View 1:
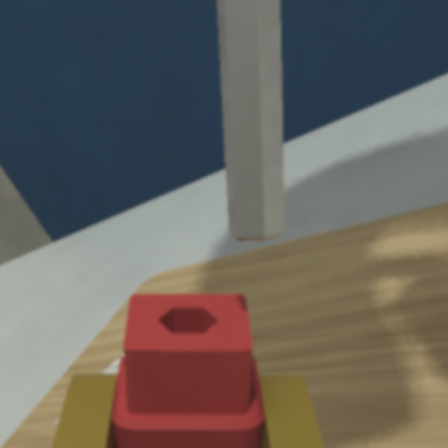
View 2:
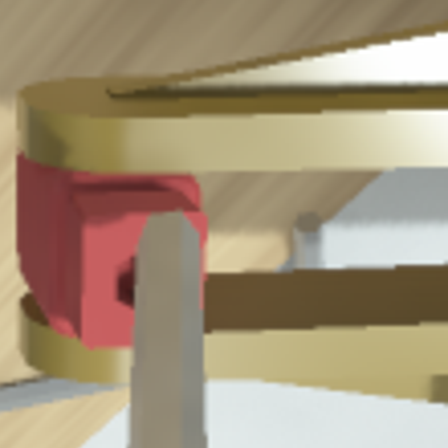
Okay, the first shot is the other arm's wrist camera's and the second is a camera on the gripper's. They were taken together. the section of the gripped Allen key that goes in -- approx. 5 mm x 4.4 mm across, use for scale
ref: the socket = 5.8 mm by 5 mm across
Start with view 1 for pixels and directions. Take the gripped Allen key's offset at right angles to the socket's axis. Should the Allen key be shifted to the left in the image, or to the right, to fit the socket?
It should be shifted to the left.

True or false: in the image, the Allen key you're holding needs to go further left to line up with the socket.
True

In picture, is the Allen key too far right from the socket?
Yes

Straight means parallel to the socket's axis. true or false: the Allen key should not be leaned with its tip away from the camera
false

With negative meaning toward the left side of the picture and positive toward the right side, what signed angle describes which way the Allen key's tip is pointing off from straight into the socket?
+5°

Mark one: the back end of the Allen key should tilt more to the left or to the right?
right

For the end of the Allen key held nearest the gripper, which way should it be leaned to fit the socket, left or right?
right
